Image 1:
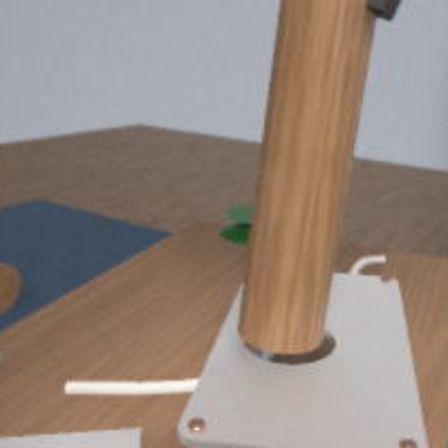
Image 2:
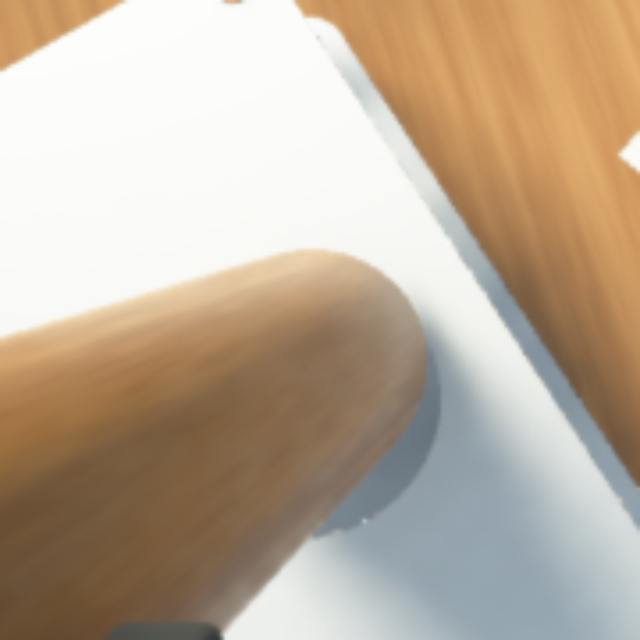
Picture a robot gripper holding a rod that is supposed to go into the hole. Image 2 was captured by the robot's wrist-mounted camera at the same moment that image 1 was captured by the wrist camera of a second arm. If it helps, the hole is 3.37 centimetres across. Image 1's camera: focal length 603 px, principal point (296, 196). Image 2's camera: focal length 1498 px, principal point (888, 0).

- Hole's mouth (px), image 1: (289, 340)
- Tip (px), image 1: (280, 332)
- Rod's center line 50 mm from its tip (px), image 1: (300, 197)
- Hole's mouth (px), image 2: (310, 407)
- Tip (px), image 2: (306, 367)
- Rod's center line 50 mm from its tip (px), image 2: (182, 445)
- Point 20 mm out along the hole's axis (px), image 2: (281, 423)
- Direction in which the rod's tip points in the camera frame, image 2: [-0.14, 0.09, 0.99]
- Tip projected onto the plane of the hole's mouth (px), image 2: (313, 364)
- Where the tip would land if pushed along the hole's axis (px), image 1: (279, 345)

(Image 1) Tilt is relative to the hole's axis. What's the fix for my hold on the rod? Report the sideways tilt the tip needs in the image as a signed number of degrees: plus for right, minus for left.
5°

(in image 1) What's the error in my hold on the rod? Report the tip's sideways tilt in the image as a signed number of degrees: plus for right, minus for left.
-5°

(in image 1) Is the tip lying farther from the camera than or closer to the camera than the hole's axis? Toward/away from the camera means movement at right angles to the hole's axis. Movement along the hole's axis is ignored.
Closer

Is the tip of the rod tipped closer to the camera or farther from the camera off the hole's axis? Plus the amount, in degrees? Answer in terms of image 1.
Closer, 1°
